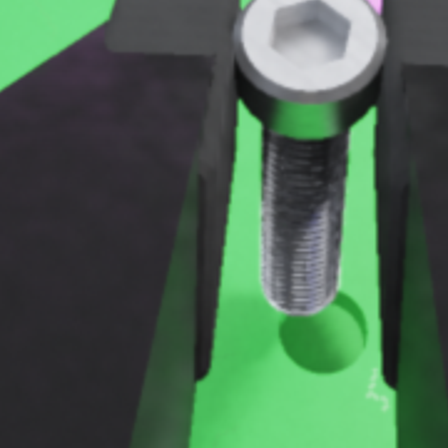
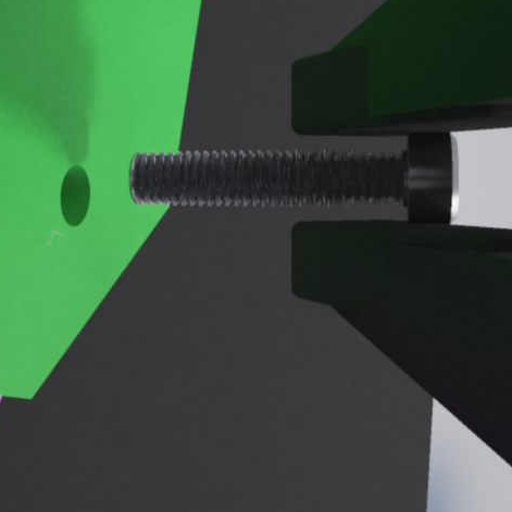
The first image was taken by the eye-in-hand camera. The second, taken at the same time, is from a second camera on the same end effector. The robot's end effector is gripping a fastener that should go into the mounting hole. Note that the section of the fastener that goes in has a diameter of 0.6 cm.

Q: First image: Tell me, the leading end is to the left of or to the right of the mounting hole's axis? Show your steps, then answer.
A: Leading end at (299,281), mounting hole at (323,330)
Gap along the axis ≈ 6.5 mm
Pushed straight in, it lands at (295,307)
Its miss has a component of 31.9 px left
Scale that way ≈ 13.08 px/mm
Offset = 31.9 / 13.08 = 2.4 mm
Answer: Left
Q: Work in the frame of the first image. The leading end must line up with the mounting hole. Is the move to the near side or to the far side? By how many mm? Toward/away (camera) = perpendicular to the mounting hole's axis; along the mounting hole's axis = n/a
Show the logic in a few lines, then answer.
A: The first image: leading end at (299,281), mounting hole at (323,330)
The second image: leading end at (135,178), mounting hole at (75,195)
Let g be the gap along the axis, d the offset away from the first image's camera, and s the offset to the right in the first image
s ≈ -2.4 mm
In the first image it looks 3.1 mm out along the axis: 0.29 g + 0.96 d + 0.03 s = 3.1
In the second image it looks 6.4 mm out along the axis: 0.87 g + 0.48 d - 0.05 s = 6.4
Solving: g = 6.5 mm, d = 1.3 mm
Answer: Near side, 1.3 mm
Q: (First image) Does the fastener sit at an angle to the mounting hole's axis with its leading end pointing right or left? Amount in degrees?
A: Right, 4°
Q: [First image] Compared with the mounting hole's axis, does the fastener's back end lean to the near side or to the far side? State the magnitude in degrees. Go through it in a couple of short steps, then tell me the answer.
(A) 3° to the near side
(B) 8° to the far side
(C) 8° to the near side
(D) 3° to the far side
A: Leading end at (299,281)
30 mm back along its center line: (308,60)
If it were straight, that would be at (326,127)
The difference has a component of 64.8 px to the far side
At about 15.15 px/mm, that's 64.8 / 15.15 = 4.3 mm
Its back end leans asin(4.3 / 30) = 8° that way, so its leading end points to the near side
Answer: B
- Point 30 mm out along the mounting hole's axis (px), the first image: (354,193)
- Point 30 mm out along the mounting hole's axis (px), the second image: (348,211)
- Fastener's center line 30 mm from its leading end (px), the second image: (424,178)
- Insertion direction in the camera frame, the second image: [-0.91, -0.04, 0.41]
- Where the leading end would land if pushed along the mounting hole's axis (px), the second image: (83,175)
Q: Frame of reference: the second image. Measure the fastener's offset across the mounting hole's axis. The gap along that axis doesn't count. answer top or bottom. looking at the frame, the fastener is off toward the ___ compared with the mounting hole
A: top
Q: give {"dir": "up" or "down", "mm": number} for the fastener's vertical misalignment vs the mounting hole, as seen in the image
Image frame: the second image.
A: {"dir": "up", "mm": 2.3}
